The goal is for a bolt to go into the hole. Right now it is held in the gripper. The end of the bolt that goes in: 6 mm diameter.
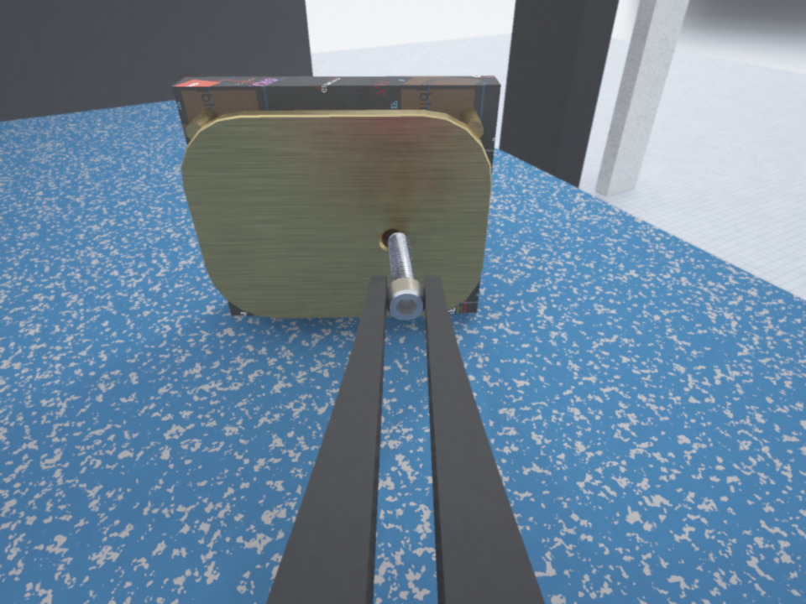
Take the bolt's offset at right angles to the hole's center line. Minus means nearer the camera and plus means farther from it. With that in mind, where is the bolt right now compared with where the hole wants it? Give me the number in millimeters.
-1.5 mm
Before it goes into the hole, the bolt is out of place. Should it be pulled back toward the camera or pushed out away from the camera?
Pushed out
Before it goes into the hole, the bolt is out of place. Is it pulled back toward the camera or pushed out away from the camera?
Pulled back
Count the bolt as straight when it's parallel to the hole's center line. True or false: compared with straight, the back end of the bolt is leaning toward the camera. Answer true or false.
false
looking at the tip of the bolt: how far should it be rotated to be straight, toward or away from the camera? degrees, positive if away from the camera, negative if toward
+2°
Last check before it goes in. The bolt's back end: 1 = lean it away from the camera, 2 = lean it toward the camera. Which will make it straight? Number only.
2
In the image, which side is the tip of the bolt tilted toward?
Left
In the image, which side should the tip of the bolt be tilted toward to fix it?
Right
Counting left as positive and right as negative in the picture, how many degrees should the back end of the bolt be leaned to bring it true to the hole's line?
3°
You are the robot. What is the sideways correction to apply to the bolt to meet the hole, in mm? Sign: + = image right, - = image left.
-1.7 mm
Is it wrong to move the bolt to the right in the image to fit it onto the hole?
Yes
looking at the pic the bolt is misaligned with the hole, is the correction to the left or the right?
to the left
